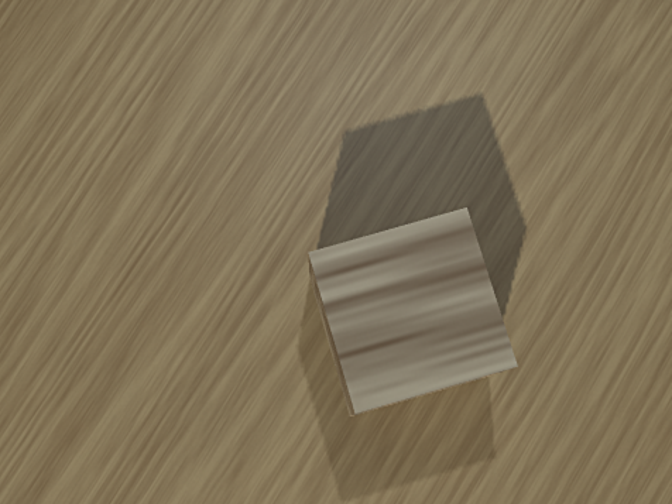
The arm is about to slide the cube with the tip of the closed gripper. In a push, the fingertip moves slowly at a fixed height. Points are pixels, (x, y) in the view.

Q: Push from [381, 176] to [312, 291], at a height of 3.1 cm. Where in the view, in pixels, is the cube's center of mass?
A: [404, 318]

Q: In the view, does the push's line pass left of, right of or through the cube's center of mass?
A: Left of it

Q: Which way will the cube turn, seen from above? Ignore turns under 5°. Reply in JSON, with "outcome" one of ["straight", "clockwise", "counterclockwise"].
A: {"outcome": "counterclockwise"}
